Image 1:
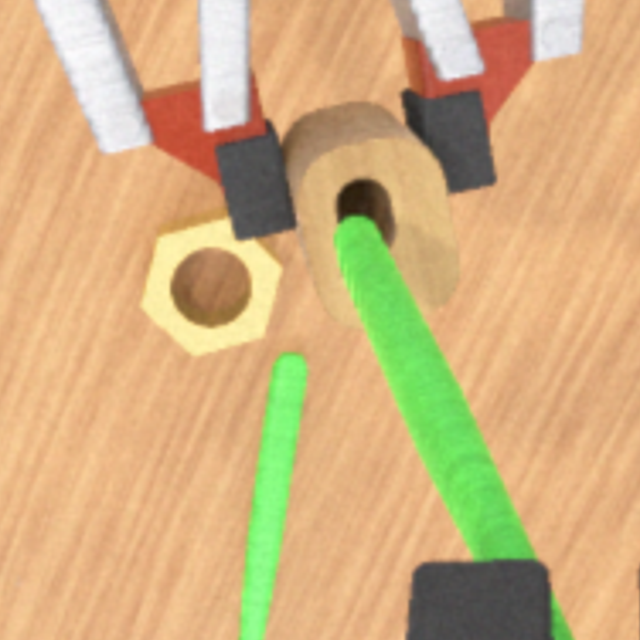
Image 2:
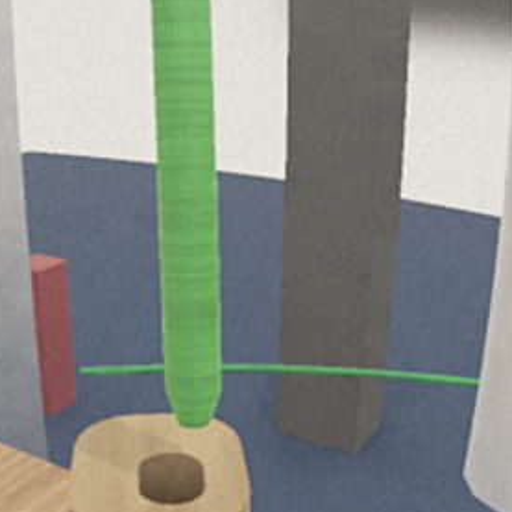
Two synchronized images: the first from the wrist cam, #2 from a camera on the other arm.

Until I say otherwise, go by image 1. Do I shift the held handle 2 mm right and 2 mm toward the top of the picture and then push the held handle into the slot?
Not yet. Tilt the held handle's back end 6° toward the top of the picture, pivoting on its leading end. Then make that move, and slide it straight in.
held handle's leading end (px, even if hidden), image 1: [354, 241]
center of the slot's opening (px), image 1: [365, 218]
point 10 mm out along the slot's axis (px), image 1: [375, 234]
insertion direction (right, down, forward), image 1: [-0.28, -0.28, 0.92]
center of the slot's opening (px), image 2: [171, 477]
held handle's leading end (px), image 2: [193, 419]
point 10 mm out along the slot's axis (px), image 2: [169, 399]
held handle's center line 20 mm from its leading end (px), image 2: [188, 241]
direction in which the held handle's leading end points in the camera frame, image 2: [0.04, 0.93, 0.38]
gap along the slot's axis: 7 mm
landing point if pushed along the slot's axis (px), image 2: [193, 471]
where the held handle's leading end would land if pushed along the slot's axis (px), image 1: [348, 230]
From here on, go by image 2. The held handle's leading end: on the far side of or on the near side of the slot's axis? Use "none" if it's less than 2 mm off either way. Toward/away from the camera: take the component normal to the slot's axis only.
none
